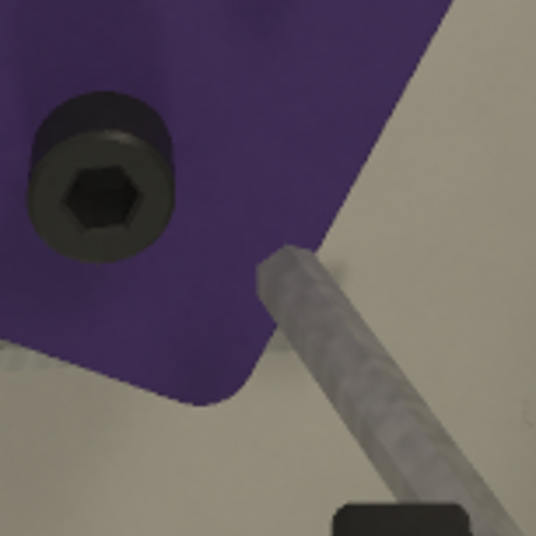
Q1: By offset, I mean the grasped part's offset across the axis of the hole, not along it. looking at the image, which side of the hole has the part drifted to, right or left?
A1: right
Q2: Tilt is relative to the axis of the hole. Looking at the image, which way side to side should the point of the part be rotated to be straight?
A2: Right
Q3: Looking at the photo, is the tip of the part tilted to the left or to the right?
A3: To the left.
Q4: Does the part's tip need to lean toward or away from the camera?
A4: It needs to lean away from the camera.
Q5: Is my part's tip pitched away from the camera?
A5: No.
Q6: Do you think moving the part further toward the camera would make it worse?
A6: No
